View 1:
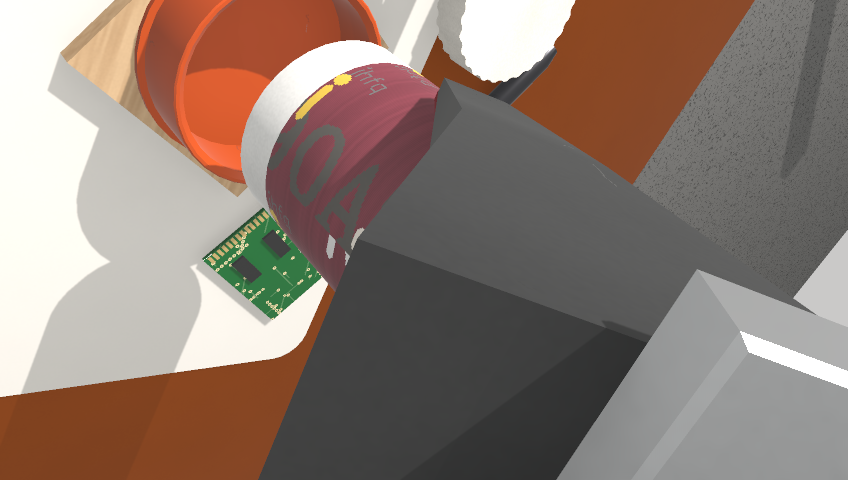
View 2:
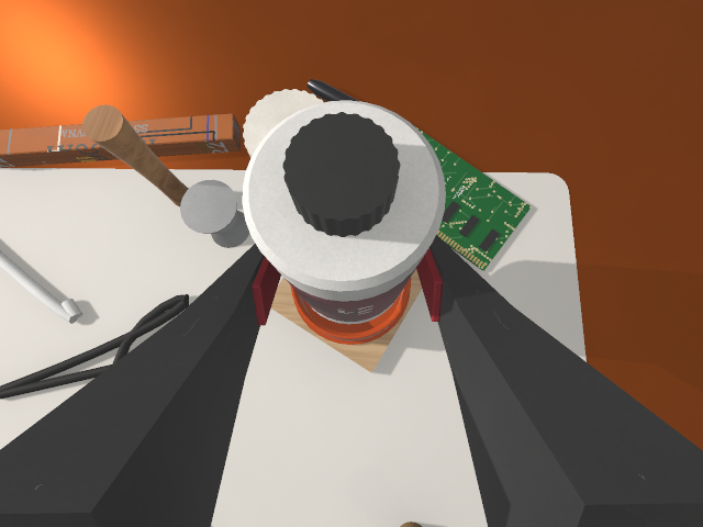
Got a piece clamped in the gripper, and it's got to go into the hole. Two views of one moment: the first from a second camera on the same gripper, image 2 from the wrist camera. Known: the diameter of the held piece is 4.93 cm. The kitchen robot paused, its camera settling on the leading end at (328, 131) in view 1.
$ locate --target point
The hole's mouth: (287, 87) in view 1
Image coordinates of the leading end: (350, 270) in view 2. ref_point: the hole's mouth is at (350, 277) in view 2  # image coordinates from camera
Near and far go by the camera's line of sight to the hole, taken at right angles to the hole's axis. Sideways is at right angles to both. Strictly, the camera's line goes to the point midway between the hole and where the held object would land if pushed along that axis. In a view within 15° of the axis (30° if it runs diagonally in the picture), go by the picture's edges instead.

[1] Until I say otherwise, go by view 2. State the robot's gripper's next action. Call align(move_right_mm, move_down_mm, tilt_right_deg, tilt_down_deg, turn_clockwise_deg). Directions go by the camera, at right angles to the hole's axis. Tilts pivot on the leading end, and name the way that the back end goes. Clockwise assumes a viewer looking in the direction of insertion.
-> align(-0.6, -1.3, 0, 0, 0)
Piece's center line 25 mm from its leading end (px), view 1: (384, 183)
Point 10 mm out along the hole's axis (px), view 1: (305, 104)
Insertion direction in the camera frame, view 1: [-0.59, -0.56, 0.57]
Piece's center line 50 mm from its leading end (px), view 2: (347, 240)
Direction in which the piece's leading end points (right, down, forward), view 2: [0.02, 0.22, 0.97]
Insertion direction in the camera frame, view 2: [0.02, 0.22, 0.97]
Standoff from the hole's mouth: 24.1 mm
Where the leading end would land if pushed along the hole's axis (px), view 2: (351, 280)
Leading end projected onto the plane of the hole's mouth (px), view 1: (282, 88)
